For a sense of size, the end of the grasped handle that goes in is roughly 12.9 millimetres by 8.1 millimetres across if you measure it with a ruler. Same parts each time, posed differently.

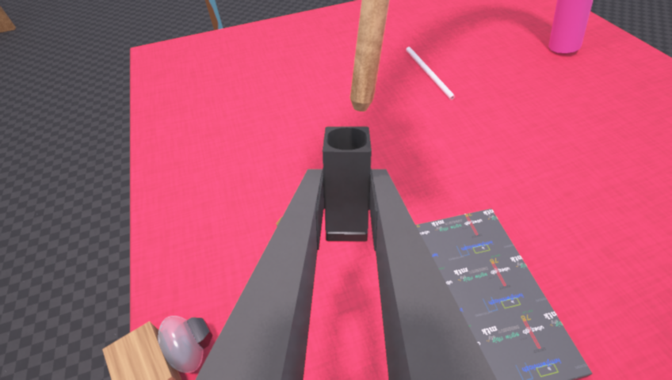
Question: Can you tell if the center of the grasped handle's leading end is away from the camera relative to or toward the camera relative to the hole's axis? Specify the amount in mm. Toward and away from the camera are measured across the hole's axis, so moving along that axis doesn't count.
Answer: 0.1 mm toward

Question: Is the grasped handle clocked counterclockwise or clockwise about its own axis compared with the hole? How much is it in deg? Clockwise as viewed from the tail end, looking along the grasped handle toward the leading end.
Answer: 9° clockwise

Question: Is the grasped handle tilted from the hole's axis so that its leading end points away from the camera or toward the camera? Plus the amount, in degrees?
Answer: 1° away

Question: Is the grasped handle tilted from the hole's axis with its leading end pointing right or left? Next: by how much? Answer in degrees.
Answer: 6° left

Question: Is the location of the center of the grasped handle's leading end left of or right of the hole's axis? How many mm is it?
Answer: 4.8 mm right

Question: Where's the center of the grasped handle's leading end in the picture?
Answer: [360, 107]

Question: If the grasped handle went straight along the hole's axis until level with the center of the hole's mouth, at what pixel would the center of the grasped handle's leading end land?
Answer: [359, 138]

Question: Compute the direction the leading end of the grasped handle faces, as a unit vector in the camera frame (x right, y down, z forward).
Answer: [-0.10, 0.83, 0.55]

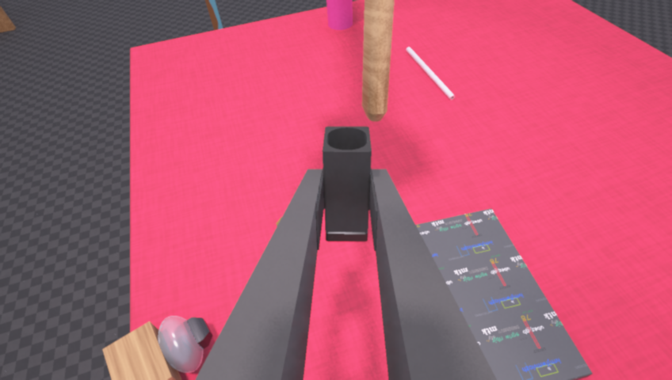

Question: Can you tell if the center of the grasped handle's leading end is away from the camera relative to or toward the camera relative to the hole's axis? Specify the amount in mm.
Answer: 10.5 mm away

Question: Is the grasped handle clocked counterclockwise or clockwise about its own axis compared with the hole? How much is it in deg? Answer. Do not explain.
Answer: 17° counterclockwise

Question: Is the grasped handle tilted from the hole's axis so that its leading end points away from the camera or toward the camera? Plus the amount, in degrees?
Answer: 0°

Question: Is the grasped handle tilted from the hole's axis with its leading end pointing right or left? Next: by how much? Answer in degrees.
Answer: 0°

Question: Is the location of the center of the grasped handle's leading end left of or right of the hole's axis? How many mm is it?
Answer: 10.1 mm right

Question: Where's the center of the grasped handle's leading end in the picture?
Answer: [373, 117]

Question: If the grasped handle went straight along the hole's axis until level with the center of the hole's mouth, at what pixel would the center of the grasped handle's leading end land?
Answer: [373, 127]

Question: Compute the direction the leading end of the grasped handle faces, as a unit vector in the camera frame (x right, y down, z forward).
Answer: [0.01, 0.84, 0.55]

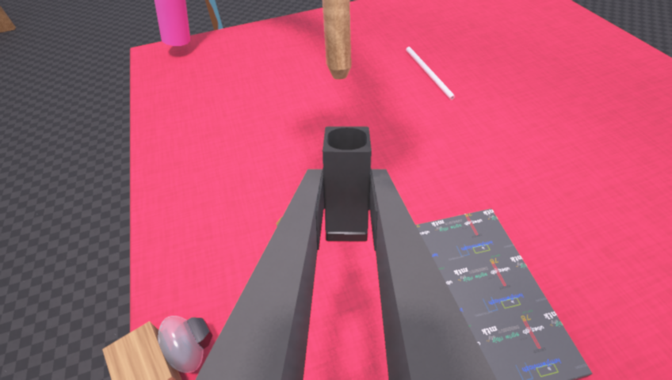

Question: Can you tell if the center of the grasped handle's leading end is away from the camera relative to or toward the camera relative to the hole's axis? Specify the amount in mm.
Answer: 4.2 mm away

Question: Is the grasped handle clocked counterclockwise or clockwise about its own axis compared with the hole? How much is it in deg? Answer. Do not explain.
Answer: 10° counterclockwise

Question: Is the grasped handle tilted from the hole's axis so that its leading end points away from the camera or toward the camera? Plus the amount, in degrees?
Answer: 0°

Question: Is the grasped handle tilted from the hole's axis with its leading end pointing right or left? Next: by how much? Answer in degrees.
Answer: 2° right

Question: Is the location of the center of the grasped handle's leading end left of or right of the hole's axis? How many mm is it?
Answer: 2.8 mm left

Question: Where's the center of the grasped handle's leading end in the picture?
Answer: [339, 76]

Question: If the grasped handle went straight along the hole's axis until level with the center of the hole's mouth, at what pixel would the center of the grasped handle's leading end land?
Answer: [339, 133]

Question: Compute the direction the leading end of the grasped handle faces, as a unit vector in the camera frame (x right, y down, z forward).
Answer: [0.05, 0.83, 0.55]
